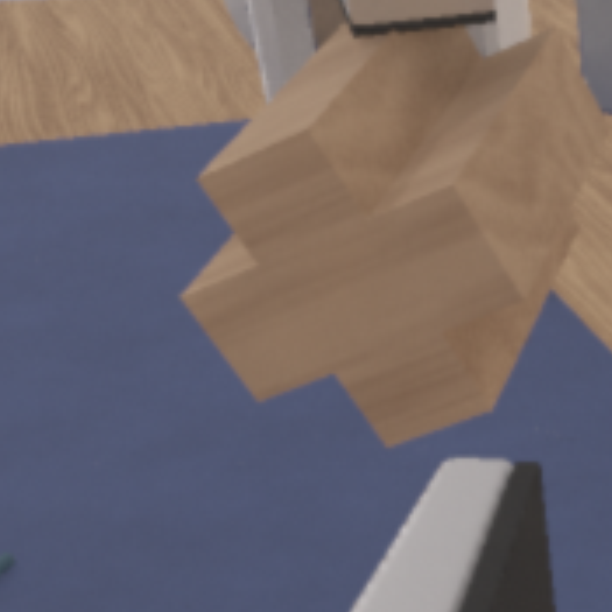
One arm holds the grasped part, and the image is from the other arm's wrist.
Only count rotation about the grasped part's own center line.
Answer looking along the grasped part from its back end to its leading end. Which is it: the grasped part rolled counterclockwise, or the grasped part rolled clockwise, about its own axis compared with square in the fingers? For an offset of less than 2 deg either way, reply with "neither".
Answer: clockwise
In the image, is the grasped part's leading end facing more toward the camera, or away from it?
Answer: toward
